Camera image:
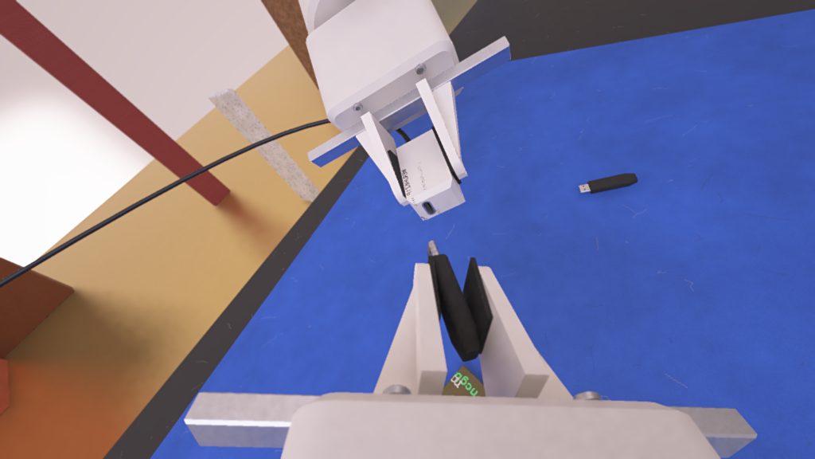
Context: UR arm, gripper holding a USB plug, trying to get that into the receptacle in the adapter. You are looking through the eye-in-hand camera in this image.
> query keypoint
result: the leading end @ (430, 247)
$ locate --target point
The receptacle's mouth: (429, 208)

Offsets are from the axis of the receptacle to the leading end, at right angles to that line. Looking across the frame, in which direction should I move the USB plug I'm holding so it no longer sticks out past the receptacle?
To the right.
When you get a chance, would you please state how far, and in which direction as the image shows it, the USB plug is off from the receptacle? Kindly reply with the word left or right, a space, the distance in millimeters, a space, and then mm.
left 3 mm
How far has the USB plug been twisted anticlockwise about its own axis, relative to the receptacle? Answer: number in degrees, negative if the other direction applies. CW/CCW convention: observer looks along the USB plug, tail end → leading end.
-31.3
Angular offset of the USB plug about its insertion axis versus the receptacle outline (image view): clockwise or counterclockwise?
clockwise
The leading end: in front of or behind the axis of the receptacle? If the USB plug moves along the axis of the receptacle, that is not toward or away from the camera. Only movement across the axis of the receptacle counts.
in front
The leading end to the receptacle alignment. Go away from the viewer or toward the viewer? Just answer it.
away
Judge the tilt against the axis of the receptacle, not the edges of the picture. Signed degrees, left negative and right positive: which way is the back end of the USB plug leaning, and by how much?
+5.6°
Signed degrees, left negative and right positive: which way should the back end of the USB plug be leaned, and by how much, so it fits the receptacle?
-5.6°
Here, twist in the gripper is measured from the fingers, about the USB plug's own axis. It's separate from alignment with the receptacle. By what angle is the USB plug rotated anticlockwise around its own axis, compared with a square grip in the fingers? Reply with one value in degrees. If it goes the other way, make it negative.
1.0
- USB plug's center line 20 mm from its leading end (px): (449, 296)
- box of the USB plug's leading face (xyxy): [426, 240, 434, 255]
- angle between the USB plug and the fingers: 20.6 degrees
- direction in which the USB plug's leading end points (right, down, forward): [-0.24, -0.73, 0.64]
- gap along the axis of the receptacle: 30 mm
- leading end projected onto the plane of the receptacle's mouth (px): (416, 190)
